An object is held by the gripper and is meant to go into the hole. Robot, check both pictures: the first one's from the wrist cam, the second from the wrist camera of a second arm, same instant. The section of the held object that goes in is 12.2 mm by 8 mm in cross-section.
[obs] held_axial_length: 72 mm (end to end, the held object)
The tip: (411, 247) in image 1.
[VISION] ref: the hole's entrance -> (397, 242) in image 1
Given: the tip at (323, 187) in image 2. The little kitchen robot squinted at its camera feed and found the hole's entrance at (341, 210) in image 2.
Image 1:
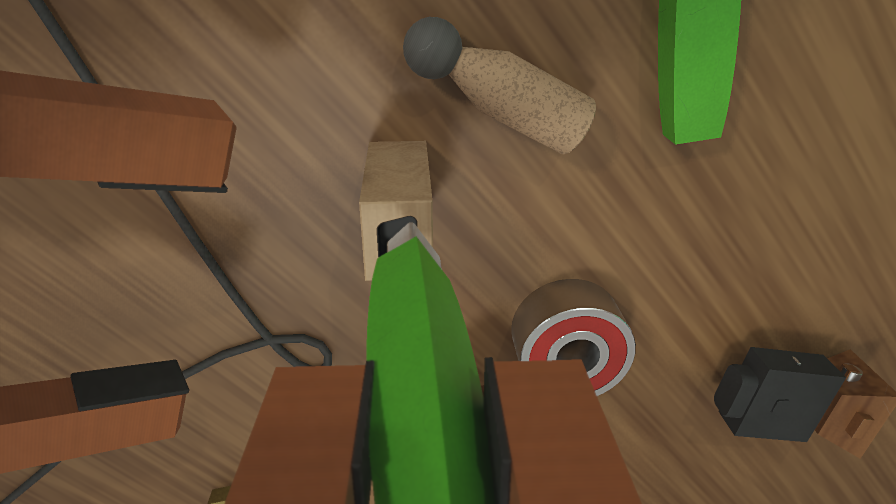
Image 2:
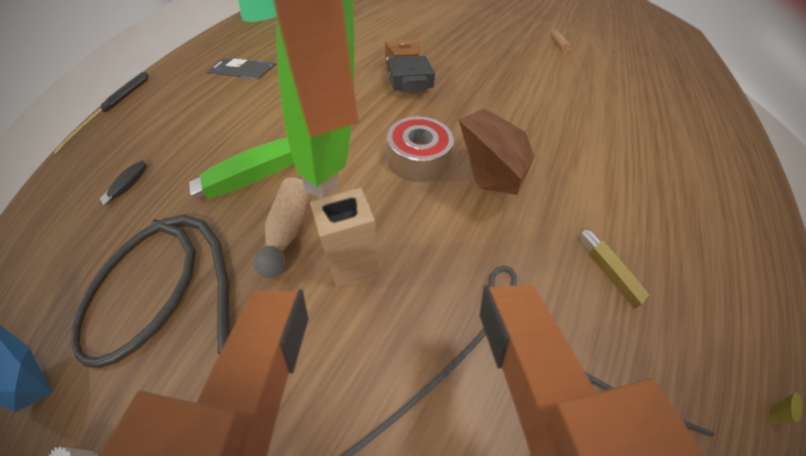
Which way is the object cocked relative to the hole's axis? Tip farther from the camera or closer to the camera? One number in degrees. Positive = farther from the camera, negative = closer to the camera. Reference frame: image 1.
-6
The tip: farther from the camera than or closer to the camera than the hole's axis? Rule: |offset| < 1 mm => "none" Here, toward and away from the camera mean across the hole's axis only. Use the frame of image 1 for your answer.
Closer
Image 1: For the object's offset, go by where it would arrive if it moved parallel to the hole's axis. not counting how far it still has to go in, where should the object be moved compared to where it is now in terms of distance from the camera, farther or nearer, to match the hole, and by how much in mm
farther, 4.7 mm
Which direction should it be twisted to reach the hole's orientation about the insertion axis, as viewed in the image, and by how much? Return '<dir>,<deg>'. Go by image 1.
clockwise,31
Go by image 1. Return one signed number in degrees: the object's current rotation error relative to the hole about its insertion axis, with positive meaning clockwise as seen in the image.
-31
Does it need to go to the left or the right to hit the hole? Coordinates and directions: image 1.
left
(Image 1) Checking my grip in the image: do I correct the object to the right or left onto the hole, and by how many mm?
Left, 3.2 mm
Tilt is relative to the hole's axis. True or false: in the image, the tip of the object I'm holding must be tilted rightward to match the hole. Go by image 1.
True
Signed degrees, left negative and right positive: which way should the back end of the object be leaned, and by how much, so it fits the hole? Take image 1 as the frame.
-3°
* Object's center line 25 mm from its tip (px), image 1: (419, 321)
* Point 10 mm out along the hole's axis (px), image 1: (397, 262)
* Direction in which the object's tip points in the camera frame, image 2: [-0.11, 0.61, 0.79]
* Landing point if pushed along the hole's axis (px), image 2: (327, 206)
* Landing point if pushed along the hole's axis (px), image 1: (411, 225)
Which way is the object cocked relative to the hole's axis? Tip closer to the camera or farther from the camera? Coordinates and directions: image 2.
Closer
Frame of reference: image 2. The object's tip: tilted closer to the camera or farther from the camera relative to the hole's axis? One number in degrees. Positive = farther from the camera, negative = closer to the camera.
-3
